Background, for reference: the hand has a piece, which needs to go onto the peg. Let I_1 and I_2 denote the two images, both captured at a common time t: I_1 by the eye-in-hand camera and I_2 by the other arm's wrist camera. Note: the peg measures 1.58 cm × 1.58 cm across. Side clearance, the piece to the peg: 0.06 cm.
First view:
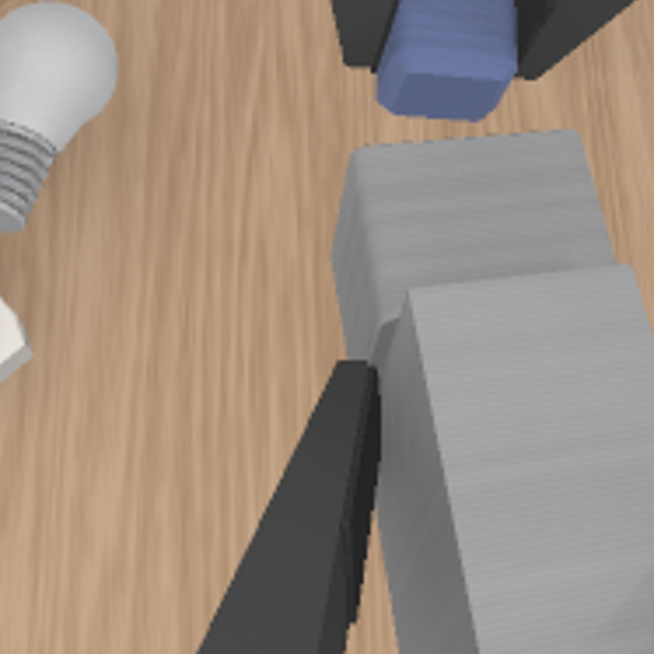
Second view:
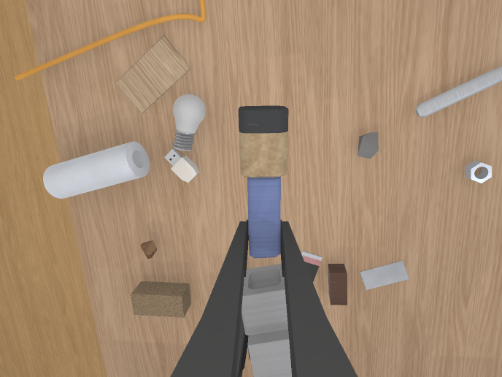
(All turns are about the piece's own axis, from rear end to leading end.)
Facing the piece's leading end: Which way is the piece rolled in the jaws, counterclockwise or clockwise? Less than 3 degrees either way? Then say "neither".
Counterclockwise

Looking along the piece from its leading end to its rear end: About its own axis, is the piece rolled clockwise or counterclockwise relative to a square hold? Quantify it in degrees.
Counterclockwise, 12 degrees
